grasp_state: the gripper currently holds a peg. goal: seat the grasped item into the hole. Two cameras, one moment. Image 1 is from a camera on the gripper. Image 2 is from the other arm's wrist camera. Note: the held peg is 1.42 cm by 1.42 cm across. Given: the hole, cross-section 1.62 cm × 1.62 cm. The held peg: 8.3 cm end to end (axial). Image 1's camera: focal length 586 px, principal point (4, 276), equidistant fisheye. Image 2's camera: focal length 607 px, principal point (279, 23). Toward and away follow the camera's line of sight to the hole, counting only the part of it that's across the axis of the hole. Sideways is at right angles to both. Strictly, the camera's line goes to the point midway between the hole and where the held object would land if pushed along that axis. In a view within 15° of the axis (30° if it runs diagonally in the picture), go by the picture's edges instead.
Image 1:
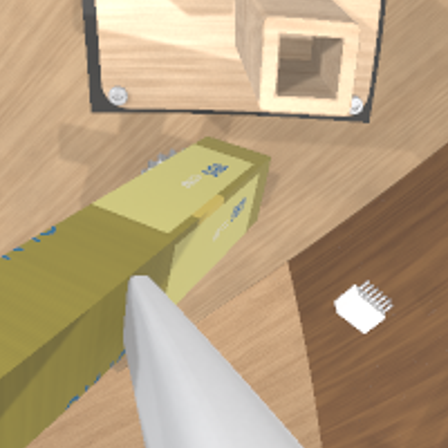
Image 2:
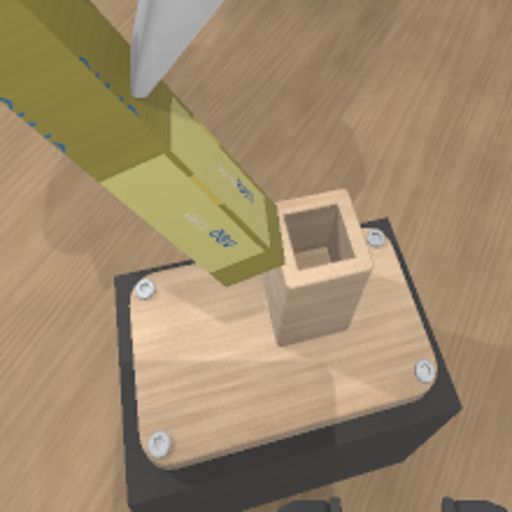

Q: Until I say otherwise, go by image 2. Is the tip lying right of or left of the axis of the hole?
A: left

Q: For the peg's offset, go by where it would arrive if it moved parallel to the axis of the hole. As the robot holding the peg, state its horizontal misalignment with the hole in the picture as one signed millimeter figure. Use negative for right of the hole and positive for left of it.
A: +15.3 mm

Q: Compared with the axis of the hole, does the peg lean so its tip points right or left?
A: right

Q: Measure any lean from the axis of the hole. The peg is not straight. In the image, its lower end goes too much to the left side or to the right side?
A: right

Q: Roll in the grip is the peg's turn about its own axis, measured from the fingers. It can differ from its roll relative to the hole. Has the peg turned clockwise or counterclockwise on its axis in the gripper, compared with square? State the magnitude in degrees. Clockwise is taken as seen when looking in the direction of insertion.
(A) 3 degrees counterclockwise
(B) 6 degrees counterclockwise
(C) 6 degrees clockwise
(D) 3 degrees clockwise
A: C

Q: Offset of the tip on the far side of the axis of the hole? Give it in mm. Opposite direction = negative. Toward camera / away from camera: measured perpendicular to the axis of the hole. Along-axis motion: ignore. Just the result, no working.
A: -21.0

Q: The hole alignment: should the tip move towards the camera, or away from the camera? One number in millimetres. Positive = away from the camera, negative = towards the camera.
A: 21.0

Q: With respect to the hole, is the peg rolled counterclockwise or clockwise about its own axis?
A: clockwise

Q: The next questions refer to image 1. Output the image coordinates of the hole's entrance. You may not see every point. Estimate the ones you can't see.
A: (310, 68)

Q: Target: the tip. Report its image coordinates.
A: (234, 177)

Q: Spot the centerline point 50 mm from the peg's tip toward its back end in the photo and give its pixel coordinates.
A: (105, 278)

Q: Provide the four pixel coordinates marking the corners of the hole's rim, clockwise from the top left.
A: (280, 34), (344, 39), (337, 100), (276, 96)

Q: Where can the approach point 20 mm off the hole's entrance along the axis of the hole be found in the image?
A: (331, 101)

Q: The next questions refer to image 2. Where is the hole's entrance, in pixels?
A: (319, 234)

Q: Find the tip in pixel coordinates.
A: (254, 247)

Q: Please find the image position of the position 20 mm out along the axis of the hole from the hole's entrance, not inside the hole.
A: (327, 199)

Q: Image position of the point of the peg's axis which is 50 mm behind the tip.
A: (117, 116)

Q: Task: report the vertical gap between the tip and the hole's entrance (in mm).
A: 31.7 mm

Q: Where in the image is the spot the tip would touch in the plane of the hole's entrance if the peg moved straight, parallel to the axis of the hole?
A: (250, 300)

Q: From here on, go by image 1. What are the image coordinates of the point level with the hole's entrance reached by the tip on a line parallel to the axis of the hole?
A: (219, 112)

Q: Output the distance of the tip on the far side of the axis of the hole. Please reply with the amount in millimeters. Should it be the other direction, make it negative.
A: 1.9

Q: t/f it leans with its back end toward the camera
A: true

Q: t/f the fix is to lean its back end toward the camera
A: false
